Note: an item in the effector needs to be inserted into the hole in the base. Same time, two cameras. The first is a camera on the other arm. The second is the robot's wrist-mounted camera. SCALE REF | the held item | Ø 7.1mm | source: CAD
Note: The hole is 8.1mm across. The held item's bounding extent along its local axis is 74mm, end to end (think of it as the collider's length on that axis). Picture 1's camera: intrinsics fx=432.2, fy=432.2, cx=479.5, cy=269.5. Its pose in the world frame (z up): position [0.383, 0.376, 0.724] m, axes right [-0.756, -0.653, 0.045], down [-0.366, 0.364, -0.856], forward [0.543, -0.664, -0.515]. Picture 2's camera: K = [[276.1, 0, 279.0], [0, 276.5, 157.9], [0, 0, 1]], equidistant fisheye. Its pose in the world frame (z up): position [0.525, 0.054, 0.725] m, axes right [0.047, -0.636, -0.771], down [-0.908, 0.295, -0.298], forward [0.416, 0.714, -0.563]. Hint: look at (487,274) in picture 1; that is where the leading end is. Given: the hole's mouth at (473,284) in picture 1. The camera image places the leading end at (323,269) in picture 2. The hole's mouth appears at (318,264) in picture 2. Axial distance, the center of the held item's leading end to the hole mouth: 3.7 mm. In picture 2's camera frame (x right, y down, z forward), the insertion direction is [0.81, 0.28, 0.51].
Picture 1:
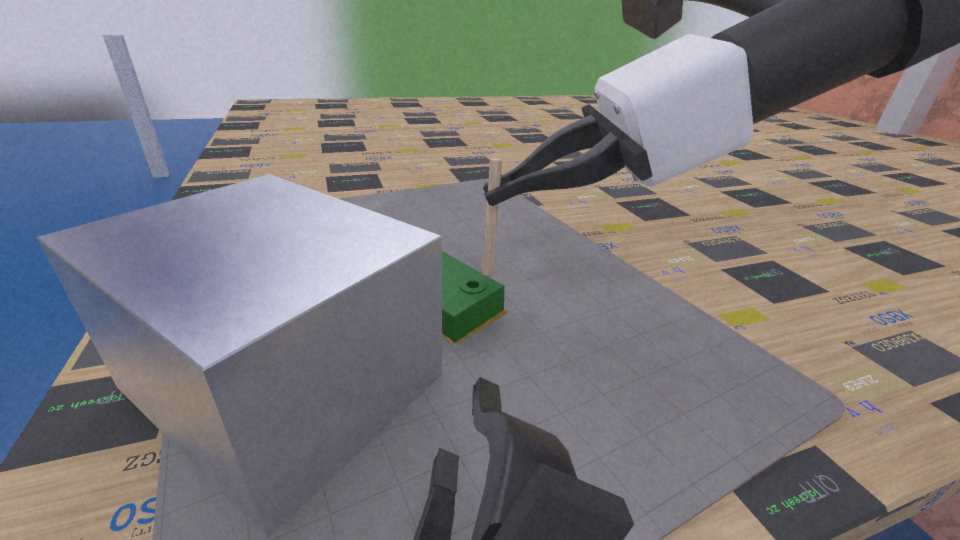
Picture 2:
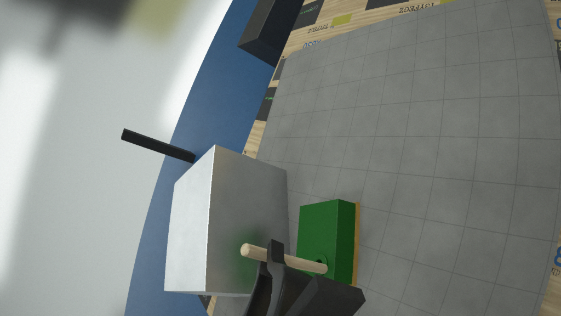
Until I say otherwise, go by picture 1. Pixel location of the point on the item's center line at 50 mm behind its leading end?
(493,199)
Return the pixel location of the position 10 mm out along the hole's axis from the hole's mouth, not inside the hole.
(472,271)
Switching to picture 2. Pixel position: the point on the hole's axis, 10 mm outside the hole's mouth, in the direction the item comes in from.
(307,264)
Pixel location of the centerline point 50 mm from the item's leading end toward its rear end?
(275,257)
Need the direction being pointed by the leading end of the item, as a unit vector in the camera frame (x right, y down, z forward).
[0.67, 0.42, 0.61]
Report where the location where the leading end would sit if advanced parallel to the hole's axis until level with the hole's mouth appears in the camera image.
(327,269)
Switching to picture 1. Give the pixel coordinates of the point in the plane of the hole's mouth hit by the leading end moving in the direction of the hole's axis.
(487,279)
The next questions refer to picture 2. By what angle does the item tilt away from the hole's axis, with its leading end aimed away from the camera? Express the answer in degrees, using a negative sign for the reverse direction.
11
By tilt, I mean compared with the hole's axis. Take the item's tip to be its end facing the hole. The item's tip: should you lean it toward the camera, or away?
toward
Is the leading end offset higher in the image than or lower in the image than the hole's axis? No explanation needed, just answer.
lower
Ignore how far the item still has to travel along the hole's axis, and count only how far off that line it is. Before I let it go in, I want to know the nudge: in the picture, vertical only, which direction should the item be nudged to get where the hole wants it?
Up
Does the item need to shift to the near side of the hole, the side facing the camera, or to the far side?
far
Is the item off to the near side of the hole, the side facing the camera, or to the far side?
near
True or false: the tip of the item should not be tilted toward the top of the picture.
False
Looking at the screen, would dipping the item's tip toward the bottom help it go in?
No
